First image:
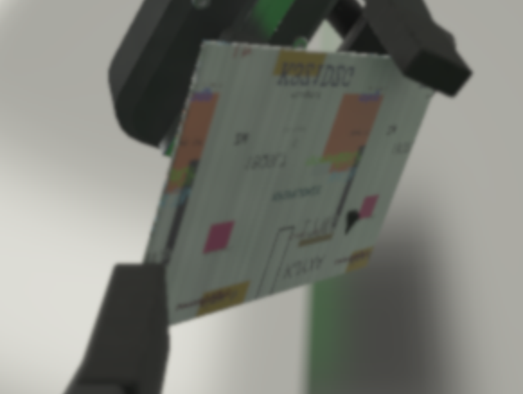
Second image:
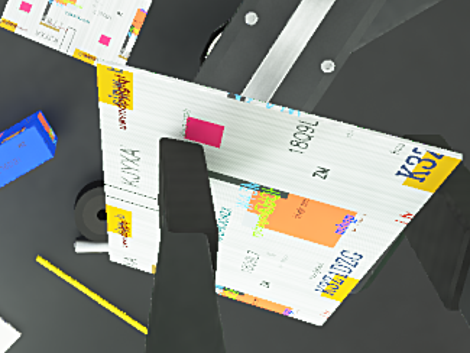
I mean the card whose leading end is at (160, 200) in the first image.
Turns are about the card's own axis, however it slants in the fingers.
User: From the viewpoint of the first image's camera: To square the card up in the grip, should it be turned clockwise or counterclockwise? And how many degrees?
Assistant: clockwise, 18°
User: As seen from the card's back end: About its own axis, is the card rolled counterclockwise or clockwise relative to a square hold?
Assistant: clockwise
